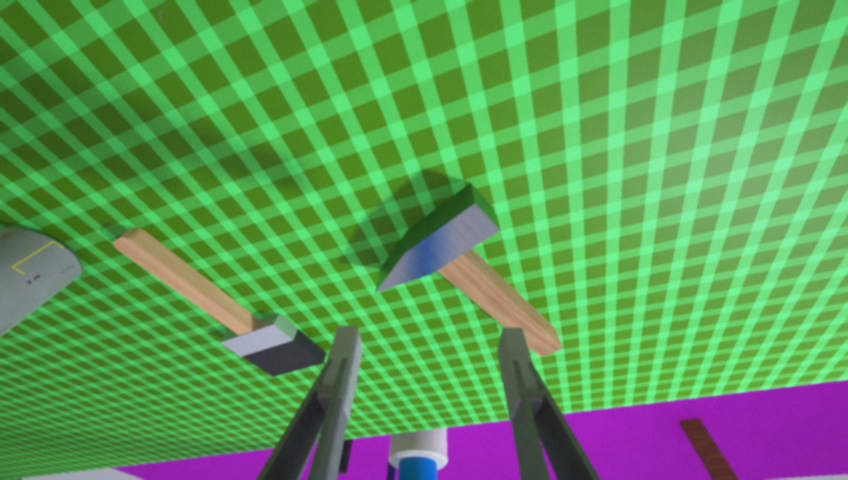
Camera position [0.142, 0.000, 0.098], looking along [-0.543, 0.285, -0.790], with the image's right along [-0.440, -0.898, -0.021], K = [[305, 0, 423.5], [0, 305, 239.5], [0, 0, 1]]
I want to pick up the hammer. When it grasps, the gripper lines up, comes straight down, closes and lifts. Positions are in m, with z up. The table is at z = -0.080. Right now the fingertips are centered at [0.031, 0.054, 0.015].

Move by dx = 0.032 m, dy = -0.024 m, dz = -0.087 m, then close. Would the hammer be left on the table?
Yes

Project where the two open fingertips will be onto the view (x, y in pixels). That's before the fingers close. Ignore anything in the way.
[391, 175] and [496, 176]

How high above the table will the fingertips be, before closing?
0.007 m

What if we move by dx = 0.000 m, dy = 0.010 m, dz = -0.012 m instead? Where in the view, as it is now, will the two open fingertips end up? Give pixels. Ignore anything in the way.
[348, 322] and [476, 324]

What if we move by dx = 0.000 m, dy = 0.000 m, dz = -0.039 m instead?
[373, 278] and [487, 279]
